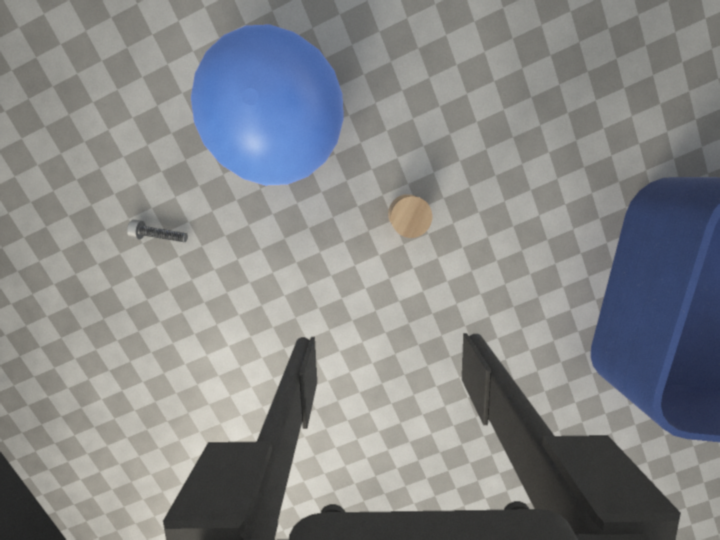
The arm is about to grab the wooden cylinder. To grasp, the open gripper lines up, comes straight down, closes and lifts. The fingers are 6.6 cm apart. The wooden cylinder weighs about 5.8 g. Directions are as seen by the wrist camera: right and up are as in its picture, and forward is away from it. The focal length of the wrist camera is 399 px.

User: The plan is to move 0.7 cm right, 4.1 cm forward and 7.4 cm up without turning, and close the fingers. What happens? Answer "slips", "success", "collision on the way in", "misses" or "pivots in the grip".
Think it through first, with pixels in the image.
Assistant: Open fingertips: (336, 210) and (454, 207)
Their height above the table: 1.7 cm
Way in: clear.
The fingers overlap it by 0.8 cm from their tips.
Width at the pads: 2.2 cm
Once gripped, the pads press on it head-on.
Weight: about 5.8 g
Center of mass: (409, 215), 0.2 cm horizontally from the middle of where it's gripped
The pads can hold that.
Answer: success

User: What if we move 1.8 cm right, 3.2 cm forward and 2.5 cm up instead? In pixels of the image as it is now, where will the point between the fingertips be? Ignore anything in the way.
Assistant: (418, 298)

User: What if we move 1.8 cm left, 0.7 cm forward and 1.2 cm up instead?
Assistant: (349, 328)

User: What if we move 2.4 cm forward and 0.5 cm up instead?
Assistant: (385, 337)

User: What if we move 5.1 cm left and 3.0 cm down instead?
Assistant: (276, 425)

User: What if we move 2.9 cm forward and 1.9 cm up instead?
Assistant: (385, 310)

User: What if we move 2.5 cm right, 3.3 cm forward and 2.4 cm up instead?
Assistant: (430, 300)

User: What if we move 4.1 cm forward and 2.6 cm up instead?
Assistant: (383, 294)

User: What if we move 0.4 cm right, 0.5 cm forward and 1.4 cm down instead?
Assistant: (395, 384)
